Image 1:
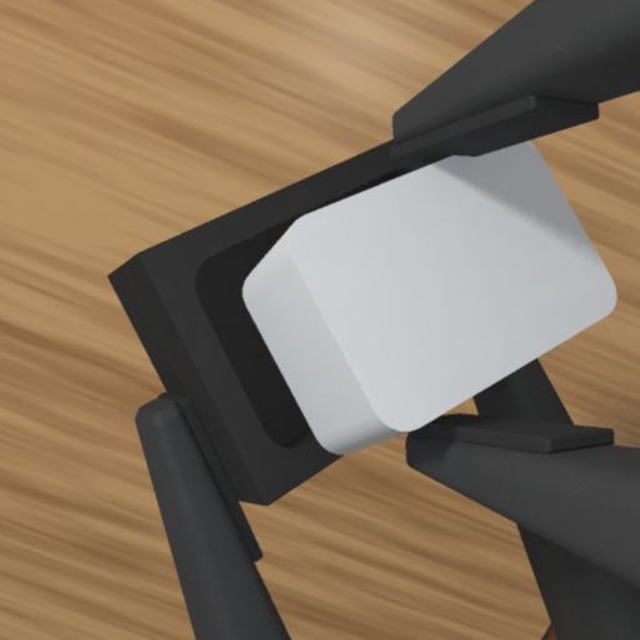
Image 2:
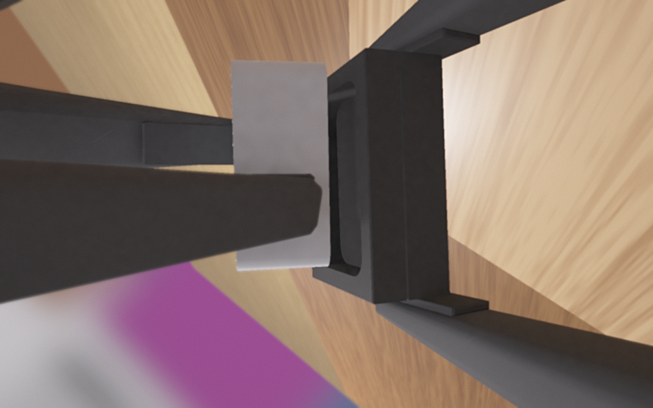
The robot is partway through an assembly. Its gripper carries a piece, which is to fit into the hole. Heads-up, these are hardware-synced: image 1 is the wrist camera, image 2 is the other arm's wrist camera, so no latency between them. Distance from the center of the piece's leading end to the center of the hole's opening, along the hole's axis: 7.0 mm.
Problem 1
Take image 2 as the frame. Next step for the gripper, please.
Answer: Swing the piece's rear end 11 degrees toward the camera, pivoting on its leading end. Roll it 3 degrees counterclockwise, as seen from its rear end. Shift the piece 0.43 cm down in the image and 0.51 cm away from the camera. Then slide it straight in.
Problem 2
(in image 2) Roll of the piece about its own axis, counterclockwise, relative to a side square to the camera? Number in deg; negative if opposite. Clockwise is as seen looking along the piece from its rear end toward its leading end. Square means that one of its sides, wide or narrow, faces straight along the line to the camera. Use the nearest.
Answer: 2
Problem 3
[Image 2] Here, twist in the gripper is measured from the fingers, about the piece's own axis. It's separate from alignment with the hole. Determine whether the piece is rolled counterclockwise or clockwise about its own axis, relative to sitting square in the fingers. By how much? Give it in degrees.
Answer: Counterclockwise, 22 degrees
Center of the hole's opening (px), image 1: (352, 299)
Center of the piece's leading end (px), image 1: (400, 311)
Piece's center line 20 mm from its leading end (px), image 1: (455, 275)
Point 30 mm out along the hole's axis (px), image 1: (444, 272)
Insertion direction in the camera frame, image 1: [-0.47, 0.13, 0.87]
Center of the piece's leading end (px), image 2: (317, 167)
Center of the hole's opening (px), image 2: (333, 181)
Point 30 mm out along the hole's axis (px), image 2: (235, 182)
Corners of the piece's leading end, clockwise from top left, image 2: (326, 57), (330, 269), (310, 249), (307, 87)
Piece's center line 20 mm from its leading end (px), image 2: (247, 168)
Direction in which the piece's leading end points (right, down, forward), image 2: [0.98, -0.03, 0.17]
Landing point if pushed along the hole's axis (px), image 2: (340, 167)
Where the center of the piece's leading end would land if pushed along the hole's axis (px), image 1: (380, 316)
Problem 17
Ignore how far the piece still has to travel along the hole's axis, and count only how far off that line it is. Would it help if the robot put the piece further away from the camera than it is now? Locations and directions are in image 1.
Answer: No
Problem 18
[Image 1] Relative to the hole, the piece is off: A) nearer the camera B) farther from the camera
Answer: B
